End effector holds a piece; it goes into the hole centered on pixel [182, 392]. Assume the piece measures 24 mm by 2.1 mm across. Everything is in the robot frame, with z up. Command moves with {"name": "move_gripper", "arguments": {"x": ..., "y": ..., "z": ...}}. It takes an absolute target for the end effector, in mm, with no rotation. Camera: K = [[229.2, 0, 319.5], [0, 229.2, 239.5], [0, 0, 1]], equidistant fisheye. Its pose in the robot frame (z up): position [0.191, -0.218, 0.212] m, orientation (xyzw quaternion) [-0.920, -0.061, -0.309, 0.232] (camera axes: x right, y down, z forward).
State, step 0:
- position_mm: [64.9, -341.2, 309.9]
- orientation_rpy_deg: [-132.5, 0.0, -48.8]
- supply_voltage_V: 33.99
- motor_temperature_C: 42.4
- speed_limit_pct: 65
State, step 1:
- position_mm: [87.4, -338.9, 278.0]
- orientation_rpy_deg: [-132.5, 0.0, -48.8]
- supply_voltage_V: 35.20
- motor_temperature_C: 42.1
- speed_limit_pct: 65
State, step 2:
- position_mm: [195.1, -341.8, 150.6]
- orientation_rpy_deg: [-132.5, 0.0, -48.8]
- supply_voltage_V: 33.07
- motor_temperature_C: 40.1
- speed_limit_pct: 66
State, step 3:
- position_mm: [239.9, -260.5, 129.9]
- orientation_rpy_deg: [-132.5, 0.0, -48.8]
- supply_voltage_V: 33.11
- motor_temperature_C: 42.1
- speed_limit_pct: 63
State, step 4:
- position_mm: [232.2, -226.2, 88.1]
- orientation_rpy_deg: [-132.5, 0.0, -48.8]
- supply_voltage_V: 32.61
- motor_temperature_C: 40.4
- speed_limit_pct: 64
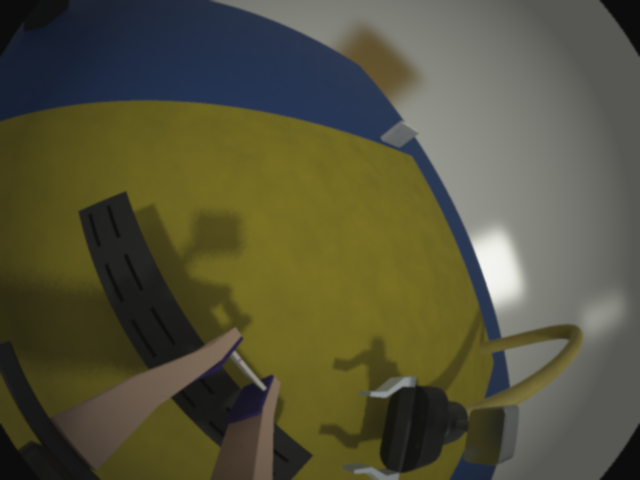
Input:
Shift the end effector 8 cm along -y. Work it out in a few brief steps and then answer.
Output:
Now at [232.2, -226.2, 88.1]
Move by [0.0, -80.0, 0.0]
x: 232.2 + 0.0 = 232.2
y: -226.2 - 80.0 = -306.2
z: 88.1 + 0.0 = 88.1
=> {"name": "move_gripper", "arguments": {"x": 232.2, "y": -306.2, "z": 88.1}}
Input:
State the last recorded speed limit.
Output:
64%
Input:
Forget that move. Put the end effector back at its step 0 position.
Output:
{"name": "move_gripper", "arguments": {"x": 64.9, "y": -341.2, "z": 309.9}}
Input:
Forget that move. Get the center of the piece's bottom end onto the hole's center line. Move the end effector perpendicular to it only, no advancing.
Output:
{"name": "move_gripper", "arguments": {"x": 200.1, "y": -247.6, "z": 88.1}}
